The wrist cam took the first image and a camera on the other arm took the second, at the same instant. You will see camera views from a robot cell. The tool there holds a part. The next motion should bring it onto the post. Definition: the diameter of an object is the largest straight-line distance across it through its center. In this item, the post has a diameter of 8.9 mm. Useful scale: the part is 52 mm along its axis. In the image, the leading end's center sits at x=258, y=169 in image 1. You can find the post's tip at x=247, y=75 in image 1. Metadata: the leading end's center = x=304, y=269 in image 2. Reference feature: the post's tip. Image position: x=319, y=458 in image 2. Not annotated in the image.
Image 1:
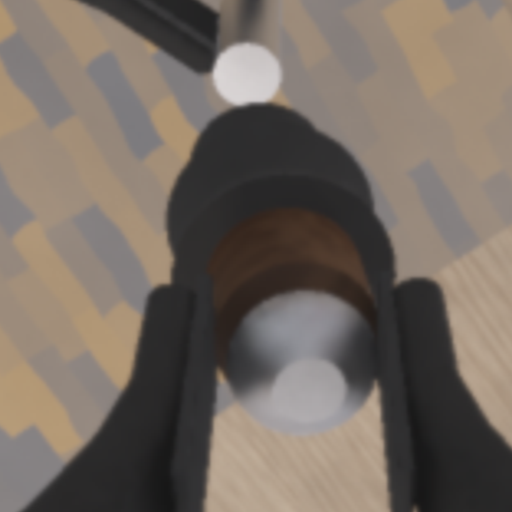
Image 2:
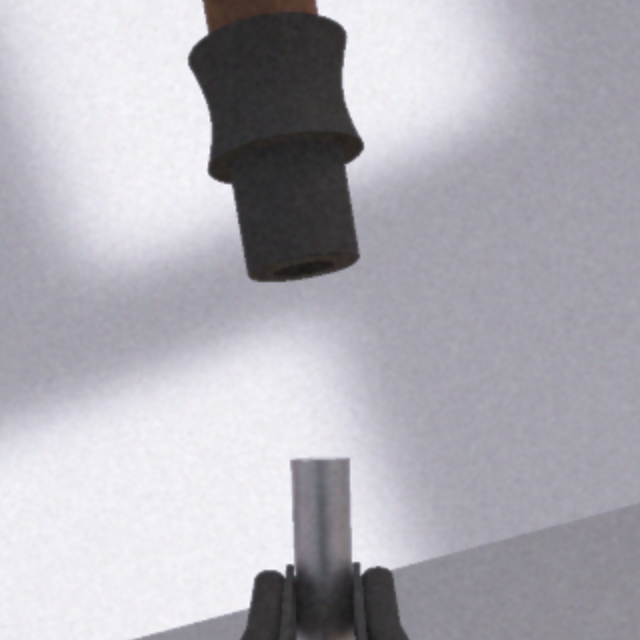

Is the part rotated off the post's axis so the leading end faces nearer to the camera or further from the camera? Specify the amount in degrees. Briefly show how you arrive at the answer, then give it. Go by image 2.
If it were straight, the part would be seen about 98° from end-on
It's seen about 100° from end-on
Its tail end leans 100 - 98 = 2° further from the camera, so its leading end points nearer to the camera
Final answer: Nearer, 2 degrees
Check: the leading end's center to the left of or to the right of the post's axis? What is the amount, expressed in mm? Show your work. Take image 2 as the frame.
Leading end at x=304, y=269, post at x=319, y=458
Gap along the axis ≈ 27.3 mm
Pushed straight on, it lands at x=310, y=458
Its miss has a component of 9.0 px to the left
Scale that way ≈ 6.69 px/mm
Offset = 9.0 / 6.69 = 1.3 mm
Final answer: Left, 1.3 mm
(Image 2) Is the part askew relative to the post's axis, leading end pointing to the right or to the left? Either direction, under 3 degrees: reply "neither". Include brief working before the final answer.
Leading end at x=304, y=269
30 mm back along its center line: x=267, y=50
If it were straight, that would be at x=296, y=44
The difference has a component of 29.0 px to the left
At about 7.16 px/mm, that's 29.0 / 7.16 = 4.1 mm
Its tail end leans asin(4.1 / 30) = 8° that way, so its leading end points to the right
Final answer: Right
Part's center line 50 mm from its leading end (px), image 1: x=306, y=380
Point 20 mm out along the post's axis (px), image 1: x=243, y=144
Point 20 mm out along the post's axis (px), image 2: x=315, y=319
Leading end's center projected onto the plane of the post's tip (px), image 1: x=262, y=72
